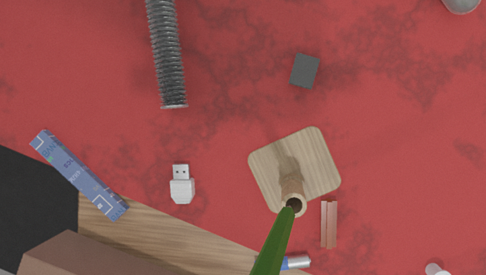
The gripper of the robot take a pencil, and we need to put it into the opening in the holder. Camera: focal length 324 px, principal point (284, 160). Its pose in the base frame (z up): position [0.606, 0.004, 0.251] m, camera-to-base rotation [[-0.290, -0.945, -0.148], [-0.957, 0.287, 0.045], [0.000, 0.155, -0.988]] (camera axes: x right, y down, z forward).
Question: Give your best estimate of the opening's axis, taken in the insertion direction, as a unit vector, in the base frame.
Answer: [0.00, 0.00, -1.00]

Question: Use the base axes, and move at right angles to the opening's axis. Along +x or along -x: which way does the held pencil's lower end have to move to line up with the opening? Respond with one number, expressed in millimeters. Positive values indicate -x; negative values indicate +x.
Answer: 0.8

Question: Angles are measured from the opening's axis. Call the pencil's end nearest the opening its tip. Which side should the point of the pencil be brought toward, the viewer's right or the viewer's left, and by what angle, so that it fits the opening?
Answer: The viewer's left, 6°

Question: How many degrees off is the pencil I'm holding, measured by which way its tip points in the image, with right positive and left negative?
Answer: 6°

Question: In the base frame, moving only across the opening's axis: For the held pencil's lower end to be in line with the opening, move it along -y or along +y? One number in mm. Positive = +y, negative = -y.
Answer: -2.5

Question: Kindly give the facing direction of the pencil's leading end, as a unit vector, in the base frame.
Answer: [-0.09, -0.09, -0.99]

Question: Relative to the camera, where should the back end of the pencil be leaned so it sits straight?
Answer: Away from the camera

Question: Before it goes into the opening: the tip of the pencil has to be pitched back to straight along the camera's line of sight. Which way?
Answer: Toward the lens

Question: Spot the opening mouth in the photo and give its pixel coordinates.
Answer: (294, 205)

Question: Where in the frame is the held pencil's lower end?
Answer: (289, 206)

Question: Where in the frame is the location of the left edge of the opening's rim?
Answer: (285, 206)

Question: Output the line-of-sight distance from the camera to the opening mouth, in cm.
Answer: 20.4 cm

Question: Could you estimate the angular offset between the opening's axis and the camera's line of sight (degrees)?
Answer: 17°

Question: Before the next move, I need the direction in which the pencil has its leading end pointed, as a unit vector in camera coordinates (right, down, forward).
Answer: [0.11, -0.10, 0.99]

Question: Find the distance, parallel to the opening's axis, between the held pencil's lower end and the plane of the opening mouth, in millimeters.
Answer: 1.7 mm

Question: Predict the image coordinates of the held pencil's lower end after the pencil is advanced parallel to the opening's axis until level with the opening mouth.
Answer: (289, 205)
